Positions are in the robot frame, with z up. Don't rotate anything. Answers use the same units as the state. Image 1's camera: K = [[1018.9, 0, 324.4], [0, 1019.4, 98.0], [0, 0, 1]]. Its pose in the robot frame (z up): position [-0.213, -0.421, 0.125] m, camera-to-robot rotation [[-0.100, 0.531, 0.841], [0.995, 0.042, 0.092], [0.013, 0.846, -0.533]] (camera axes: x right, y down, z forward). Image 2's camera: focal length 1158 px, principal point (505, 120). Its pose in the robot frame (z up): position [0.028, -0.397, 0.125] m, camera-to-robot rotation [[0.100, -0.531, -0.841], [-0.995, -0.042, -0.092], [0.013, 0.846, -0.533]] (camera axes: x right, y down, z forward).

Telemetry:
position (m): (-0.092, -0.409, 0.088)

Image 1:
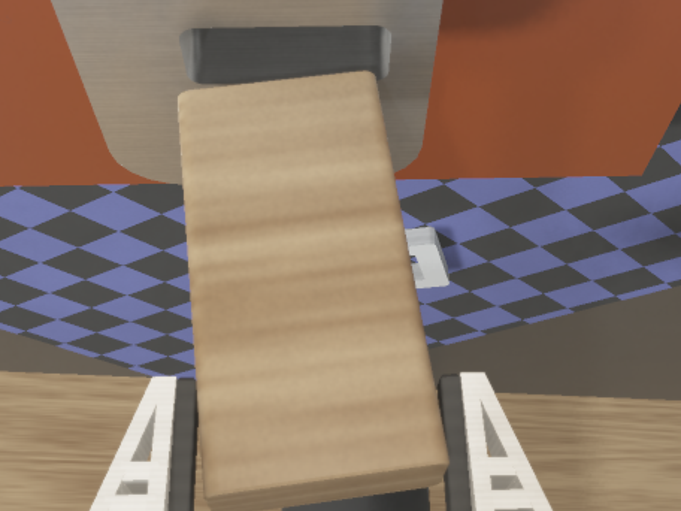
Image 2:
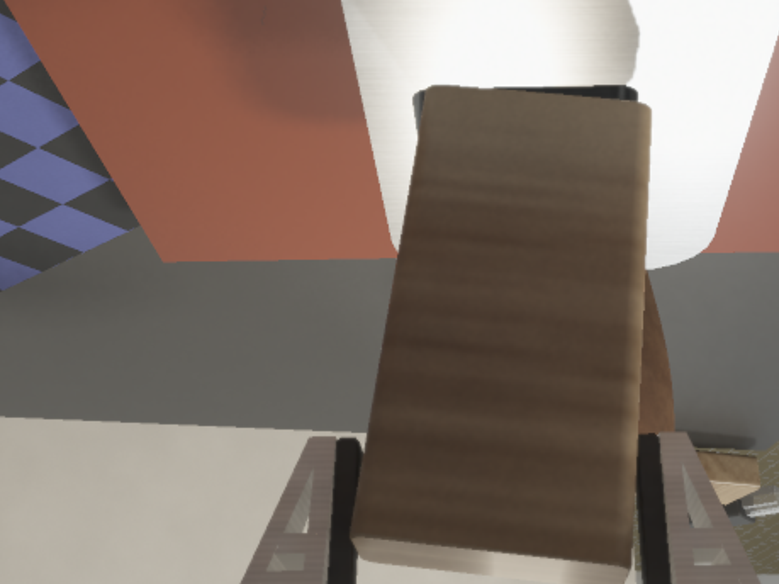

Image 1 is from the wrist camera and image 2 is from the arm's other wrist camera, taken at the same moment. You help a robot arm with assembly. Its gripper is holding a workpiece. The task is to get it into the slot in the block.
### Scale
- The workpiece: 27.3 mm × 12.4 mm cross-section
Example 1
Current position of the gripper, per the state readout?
(-0.092, -0.409, 0.088)
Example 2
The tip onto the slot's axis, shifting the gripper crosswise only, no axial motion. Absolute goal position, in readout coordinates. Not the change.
(-0.098, -0.408, 0.088)
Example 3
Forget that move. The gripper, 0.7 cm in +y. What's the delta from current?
(0.000, 0.007, 0.000)
